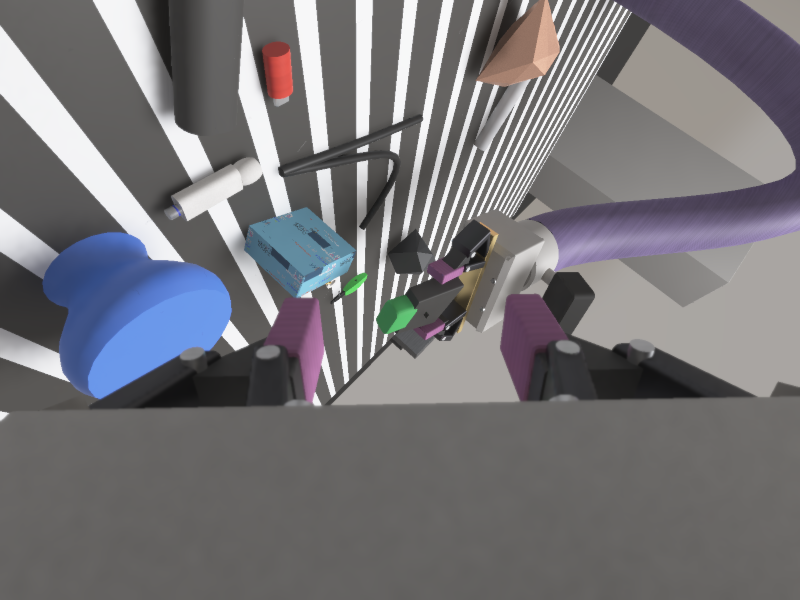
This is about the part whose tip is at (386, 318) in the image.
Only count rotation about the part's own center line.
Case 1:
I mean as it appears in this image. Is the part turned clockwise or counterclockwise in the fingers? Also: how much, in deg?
15° clockwise
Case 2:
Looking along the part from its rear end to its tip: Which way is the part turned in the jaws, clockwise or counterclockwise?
counterclockwise
